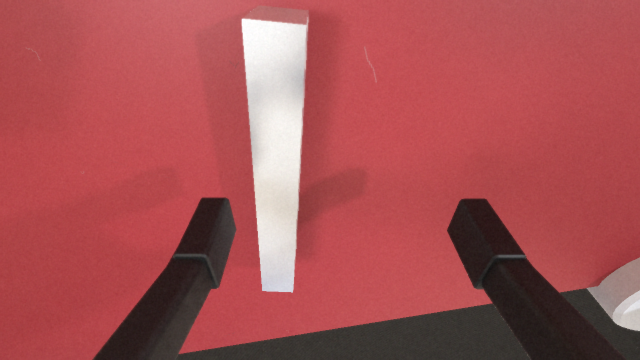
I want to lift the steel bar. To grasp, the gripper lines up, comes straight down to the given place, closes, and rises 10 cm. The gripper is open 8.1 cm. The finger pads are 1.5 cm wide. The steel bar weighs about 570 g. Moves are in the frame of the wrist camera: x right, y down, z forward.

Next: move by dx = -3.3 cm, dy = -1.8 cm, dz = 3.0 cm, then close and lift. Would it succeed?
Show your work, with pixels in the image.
Open fingertips: [184, 169] and [354, 170]
Their height above the table: 1.0 cm
Way in: clear.
The fingers overlap it by 1.9 cm from their tips.
Width at the pads: 1.8 cm
Once gripped, the pads press on it head-on.
Weight: about 570 g
Center of mass: [280, 183], 0.5 cm horizontally from the middle of where it's gripped
The pads can hold that.
Answer: Yes

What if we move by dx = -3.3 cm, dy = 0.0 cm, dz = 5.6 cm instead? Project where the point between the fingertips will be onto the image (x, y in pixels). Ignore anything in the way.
[276, 202]

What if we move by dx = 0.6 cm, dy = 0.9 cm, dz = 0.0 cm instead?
[360, 240]

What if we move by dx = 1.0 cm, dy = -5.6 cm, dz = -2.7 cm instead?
[387, 20]

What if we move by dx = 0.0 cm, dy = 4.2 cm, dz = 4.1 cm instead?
[336, 287]
